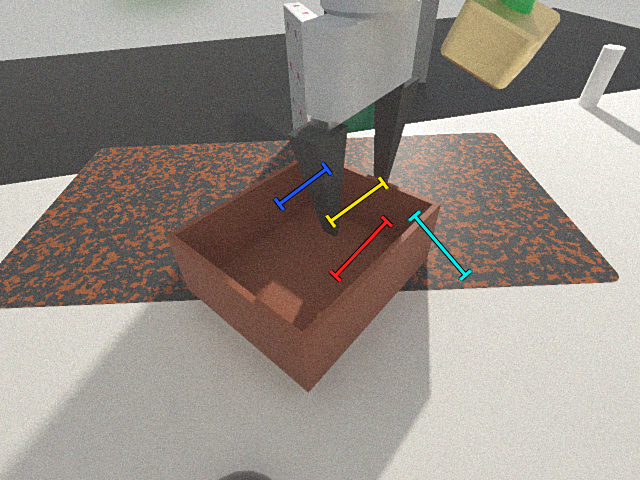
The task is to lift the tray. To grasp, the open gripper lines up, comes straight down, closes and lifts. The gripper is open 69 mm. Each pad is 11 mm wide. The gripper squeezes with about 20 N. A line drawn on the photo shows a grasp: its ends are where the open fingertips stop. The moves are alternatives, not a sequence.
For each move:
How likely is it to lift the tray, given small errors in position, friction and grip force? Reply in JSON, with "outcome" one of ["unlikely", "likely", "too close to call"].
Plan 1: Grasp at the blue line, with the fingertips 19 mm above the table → {"outcome": "unlikely"}
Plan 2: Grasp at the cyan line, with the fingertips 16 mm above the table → {"outcome": "unlikely"}
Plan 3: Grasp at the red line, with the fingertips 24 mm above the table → {"outcome": "unlikely"}
